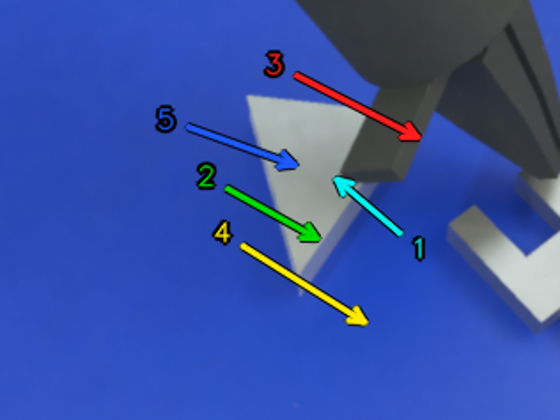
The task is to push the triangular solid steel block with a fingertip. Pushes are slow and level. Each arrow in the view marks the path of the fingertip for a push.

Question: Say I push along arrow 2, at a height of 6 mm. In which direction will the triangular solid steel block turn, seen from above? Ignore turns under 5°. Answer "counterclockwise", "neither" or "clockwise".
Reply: counterclockwise
